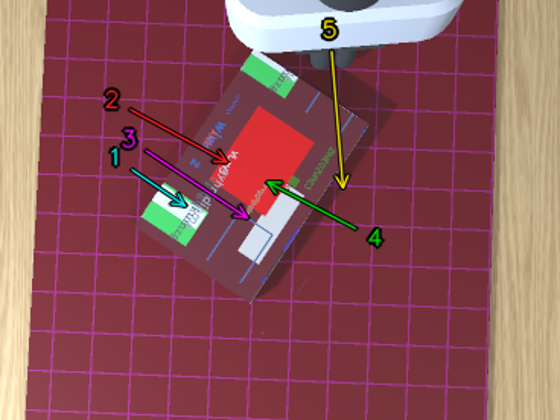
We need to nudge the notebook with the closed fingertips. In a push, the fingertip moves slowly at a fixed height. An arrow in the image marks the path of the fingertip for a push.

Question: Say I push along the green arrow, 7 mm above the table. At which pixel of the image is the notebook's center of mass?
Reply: [252, 176]

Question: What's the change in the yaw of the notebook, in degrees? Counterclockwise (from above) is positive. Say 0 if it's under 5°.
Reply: 0
